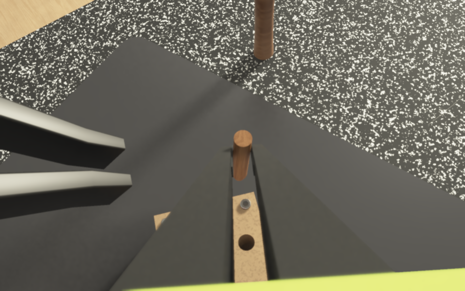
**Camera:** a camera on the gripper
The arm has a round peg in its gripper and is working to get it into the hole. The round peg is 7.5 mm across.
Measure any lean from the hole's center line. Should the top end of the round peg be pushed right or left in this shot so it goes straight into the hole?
Left.

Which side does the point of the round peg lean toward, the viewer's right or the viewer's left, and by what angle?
The viewer's left, 4°

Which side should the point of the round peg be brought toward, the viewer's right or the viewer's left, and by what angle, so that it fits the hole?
The viewer's right, 4°

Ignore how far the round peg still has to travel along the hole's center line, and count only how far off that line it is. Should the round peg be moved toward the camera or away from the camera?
toward the camera

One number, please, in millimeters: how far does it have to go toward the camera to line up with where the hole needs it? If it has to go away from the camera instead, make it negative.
+32.8 mm

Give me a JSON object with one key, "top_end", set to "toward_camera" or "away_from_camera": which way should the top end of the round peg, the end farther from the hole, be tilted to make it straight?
{"top_end": "away_from_camera"}

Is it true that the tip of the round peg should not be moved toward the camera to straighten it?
No
